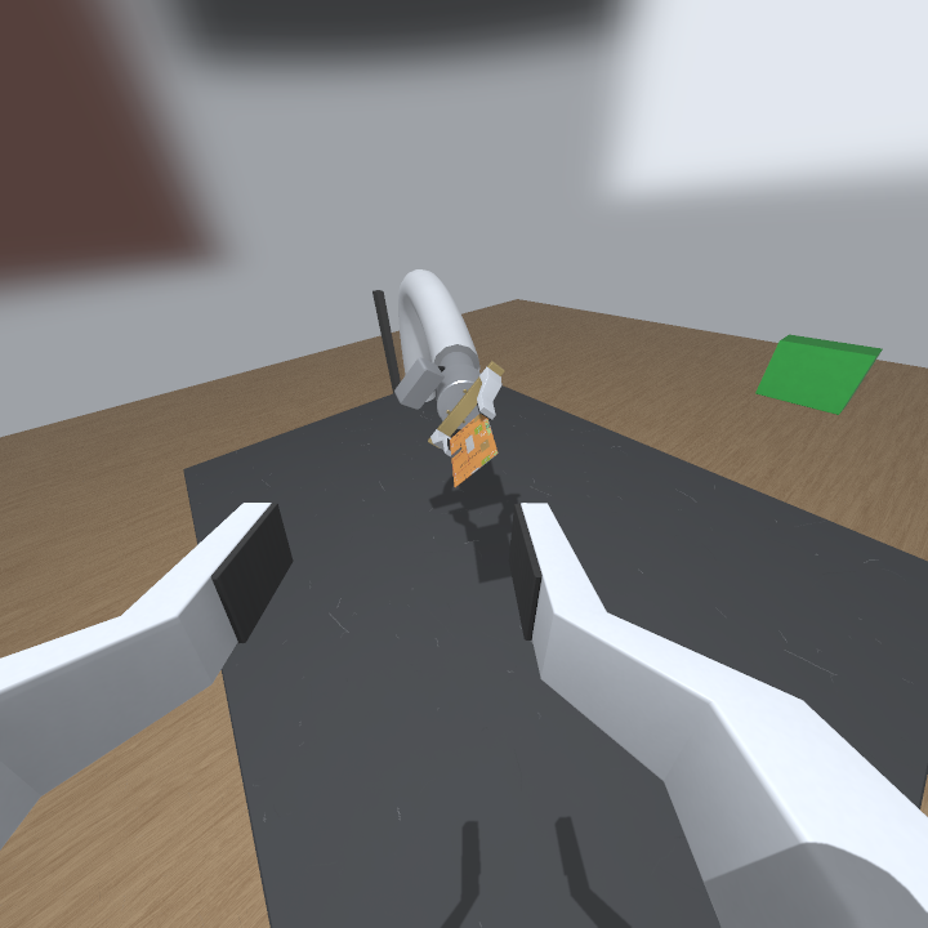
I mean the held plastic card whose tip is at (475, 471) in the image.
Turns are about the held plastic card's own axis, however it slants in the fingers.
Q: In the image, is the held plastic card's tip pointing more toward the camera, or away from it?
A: toward

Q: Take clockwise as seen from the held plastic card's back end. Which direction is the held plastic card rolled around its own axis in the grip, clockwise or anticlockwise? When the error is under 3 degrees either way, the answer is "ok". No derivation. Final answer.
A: anticlockwise
